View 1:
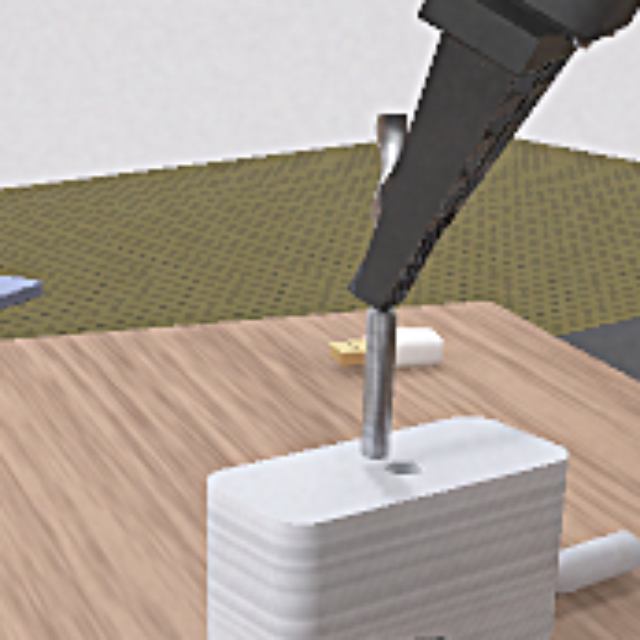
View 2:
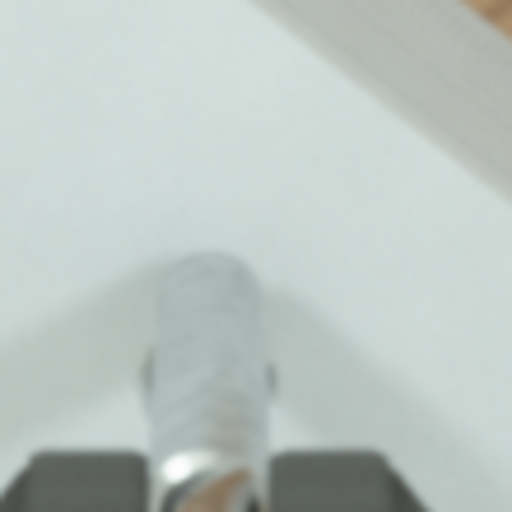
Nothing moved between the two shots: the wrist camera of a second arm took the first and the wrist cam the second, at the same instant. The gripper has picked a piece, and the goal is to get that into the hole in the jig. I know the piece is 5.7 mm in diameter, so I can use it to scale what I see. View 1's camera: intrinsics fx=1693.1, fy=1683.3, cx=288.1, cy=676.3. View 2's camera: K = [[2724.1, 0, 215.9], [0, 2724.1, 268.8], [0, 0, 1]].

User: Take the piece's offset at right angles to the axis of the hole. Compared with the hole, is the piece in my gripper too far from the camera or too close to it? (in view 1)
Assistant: It's too far from the camera.

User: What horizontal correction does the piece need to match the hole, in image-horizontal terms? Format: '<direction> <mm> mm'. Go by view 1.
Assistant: right 5.8 mm

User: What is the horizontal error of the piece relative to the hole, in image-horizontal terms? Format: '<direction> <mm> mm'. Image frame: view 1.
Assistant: left 5.8 mm

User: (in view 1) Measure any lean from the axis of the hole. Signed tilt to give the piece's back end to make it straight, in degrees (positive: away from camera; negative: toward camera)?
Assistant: -2°

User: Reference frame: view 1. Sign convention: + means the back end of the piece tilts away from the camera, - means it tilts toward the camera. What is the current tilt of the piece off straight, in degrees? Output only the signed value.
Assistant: +2
